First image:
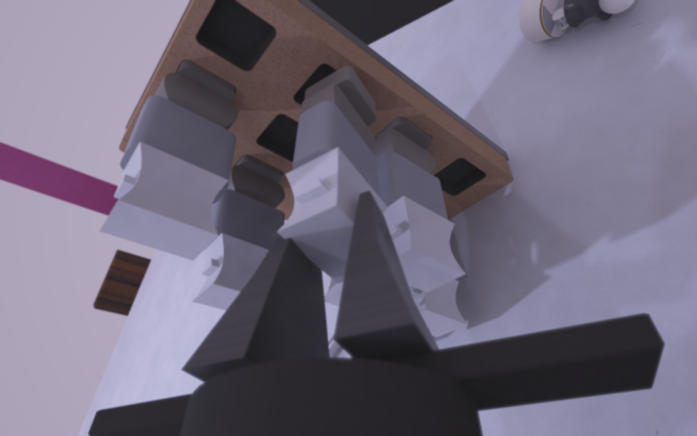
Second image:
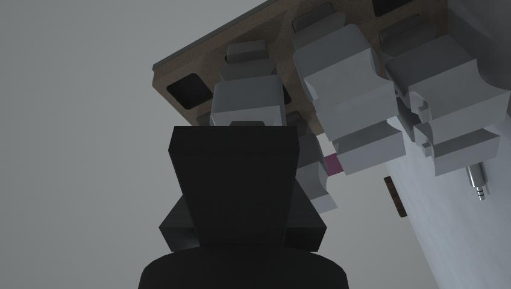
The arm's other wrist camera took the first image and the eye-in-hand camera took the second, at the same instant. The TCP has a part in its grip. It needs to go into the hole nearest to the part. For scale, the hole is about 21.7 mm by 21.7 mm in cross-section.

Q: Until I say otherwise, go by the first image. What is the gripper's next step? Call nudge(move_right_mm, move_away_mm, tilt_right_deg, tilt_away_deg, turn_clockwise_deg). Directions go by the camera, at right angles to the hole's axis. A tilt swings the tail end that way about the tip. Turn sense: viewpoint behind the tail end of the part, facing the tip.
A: nudge(-4.8, 2.1, 2, 6, -18)

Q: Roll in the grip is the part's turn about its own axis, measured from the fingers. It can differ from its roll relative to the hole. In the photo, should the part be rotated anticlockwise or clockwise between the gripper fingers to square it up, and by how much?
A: It should be rotated 9° clockwise between the fingers.

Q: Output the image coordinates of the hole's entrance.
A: (328, 95)

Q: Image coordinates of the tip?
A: (340, 96)

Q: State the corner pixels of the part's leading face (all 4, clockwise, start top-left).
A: (305, 90), (348, 63), (375, 103), (333, 126)

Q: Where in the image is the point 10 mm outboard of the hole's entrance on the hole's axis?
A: (328, 111)

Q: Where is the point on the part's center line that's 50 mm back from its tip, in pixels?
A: (338, 182)

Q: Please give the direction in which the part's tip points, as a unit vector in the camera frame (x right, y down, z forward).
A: [0.00, -0.74, 0.67]

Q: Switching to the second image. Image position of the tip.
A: (249, 58)

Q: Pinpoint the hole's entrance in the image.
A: (249, 62)

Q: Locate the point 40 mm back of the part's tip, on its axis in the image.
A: (248, 104)

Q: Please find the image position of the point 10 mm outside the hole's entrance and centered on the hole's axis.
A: (251, 72)

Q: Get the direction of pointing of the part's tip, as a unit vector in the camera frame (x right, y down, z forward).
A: [0.00, -0.74, 0.67]

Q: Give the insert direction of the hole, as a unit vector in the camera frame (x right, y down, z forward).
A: [-0.10, -0.75, 0.66]

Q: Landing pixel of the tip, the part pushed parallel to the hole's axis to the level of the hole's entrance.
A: (249, 54)

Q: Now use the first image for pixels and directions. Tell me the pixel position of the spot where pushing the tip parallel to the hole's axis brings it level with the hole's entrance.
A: (340, 90)

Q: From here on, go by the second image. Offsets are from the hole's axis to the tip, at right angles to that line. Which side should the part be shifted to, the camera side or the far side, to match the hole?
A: The far side, 5.2 mm.

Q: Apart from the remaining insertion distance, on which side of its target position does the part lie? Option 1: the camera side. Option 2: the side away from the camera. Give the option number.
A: 1
